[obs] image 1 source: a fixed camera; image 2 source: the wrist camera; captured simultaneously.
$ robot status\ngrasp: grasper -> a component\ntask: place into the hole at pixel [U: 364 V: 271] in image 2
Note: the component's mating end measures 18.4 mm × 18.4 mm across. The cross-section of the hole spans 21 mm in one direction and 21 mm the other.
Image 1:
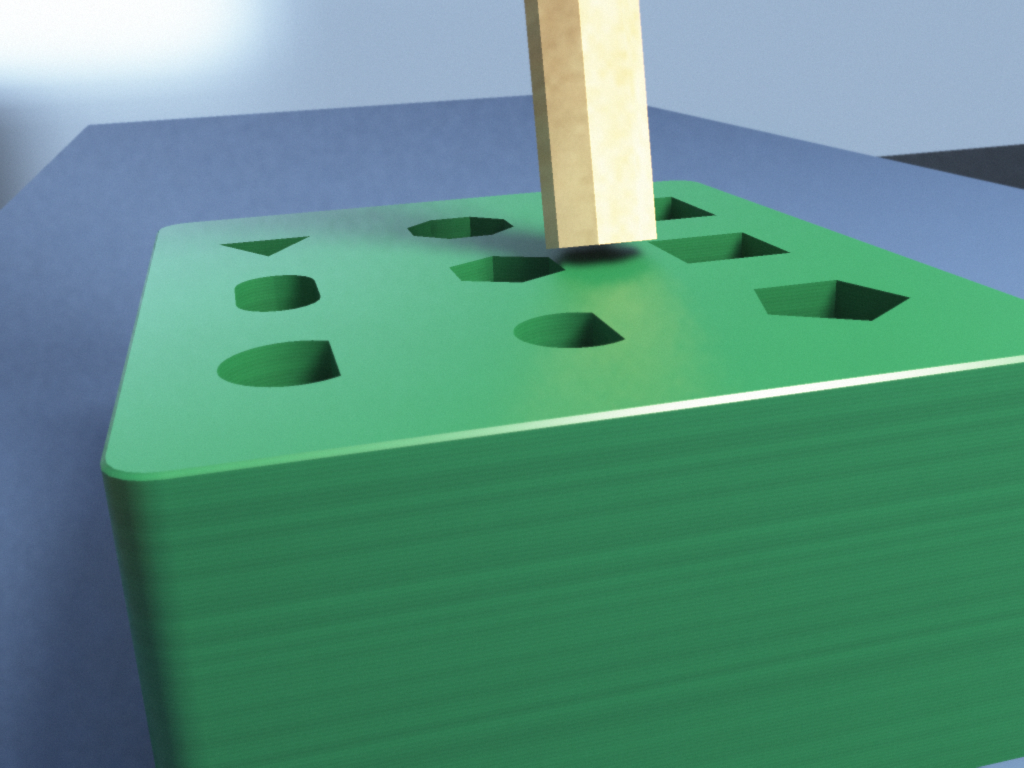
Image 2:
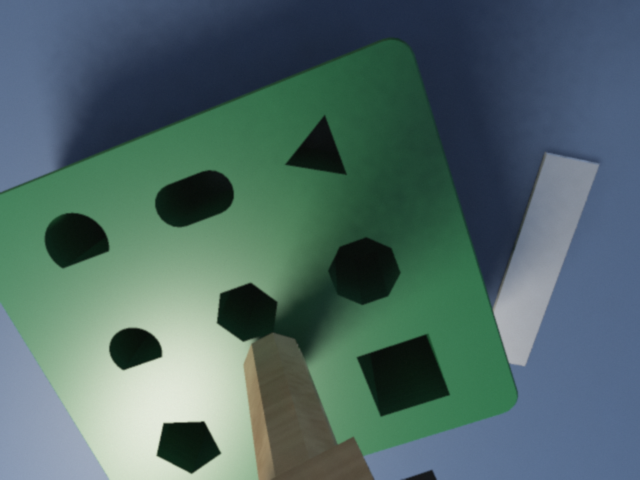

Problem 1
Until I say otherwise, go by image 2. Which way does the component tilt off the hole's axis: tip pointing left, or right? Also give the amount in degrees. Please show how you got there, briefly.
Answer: Tip at (274, 361)
50 mm back along its center line: (299, 457)
If it were straight, that would be at (254, 474)
The difference has a component of 44.3 px right
At about 4.28 px/mm, that's 44.3 / 4.28 = 10.4 mm
Its back end leans asin(10.4 / 50) = 12° that way, so its tip points left
=> 12 degrees left

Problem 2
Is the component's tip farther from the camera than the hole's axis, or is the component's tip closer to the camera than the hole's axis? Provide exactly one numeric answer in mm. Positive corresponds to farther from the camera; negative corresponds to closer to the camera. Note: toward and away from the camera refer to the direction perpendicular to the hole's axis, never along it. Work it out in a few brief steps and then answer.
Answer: Image 2: tip at (274, 361), hole at (364, 271)
Image 1: tip at (601, 243), hole at (460, 227)
Let g be the gap along the axis, d the offset away from image 2's camera, and s the offset to the right in image 2
s ≈ -28.0 mm
In image 2 it looks 22.8 mm out along the axis: 0.37 g + 0.9 d + 0.22 s = 22.8
In image 1 it looks -4.3 mm out along the axis: 0.98 g - 0.04 d + 0.19 s = -4.3
Solving: g = 2.3 mm, d = 31.2 mm
=> 31.2

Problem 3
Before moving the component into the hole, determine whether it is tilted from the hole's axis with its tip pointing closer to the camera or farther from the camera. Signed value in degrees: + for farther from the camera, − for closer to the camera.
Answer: 5
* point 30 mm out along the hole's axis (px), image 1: (451, 78)
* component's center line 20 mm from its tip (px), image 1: (591, 131)
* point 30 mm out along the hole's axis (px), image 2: (372, 314)
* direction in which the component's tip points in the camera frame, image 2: [-0.20, -0.23, 0.95]
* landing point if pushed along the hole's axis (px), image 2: (274, 357)
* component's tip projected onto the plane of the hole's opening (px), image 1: (601, 256)

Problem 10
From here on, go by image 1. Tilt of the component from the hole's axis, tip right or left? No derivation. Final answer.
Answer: right

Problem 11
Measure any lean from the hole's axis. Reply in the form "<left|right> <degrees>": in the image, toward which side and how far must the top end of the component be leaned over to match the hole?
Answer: right 3
